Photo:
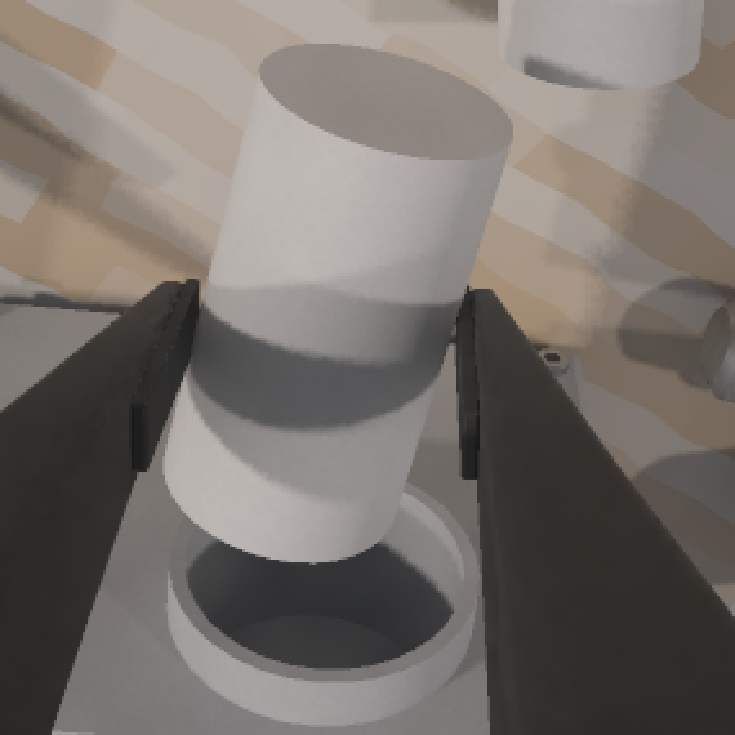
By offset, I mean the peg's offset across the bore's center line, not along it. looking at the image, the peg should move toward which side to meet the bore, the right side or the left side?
the right side
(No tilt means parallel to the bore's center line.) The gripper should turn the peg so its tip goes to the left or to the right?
So the tip goes to the right.
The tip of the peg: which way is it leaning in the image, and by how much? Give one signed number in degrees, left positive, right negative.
9°
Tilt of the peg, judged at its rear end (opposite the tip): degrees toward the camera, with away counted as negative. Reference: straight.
-2°
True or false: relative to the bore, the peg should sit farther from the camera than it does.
False
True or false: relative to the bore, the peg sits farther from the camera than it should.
True
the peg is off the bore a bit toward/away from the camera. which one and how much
away, 2.3 mm
